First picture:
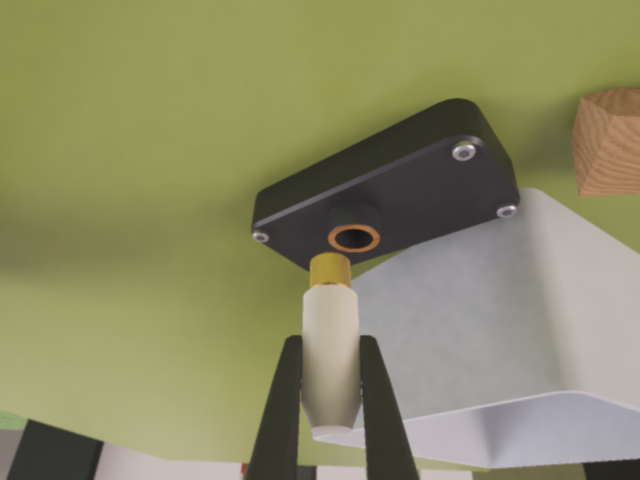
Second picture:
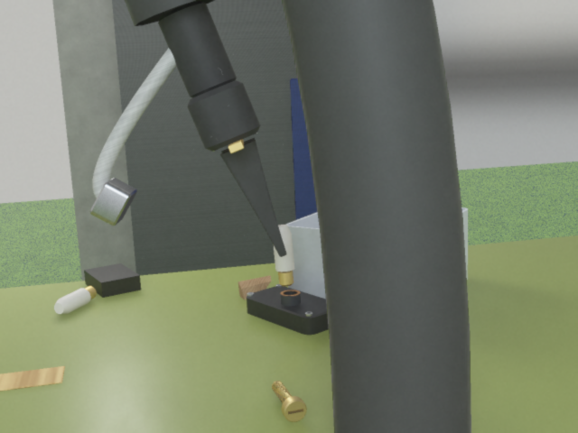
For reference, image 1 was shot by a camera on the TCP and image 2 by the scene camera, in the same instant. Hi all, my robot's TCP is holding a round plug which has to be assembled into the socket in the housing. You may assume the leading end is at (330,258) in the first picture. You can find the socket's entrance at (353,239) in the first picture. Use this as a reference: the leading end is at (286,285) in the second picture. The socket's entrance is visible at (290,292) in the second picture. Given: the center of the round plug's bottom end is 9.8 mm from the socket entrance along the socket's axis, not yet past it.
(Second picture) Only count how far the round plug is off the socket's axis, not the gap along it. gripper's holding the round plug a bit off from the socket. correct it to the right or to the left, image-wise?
to the right

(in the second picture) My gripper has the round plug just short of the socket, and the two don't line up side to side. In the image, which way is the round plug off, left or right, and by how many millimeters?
Left, 2.8 mm

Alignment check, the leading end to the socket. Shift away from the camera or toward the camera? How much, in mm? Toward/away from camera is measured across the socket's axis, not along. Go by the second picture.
away, 7.9 mm

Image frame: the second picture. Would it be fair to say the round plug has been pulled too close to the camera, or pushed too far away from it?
pulled

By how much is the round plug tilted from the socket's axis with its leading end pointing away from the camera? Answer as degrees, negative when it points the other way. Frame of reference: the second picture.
-2
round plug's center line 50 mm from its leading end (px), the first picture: (331,421)
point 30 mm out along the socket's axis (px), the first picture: (353,322)
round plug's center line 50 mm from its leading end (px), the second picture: (281,228)
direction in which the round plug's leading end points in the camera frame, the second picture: [0.09, 0.98, 0.16]
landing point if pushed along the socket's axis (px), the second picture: (287,295)
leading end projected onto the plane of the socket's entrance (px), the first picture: (331,233)

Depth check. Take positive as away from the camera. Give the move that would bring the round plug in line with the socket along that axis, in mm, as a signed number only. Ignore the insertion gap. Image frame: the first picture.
+3.3

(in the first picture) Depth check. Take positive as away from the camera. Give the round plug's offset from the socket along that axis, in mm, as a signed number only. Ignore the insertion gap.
-3.3
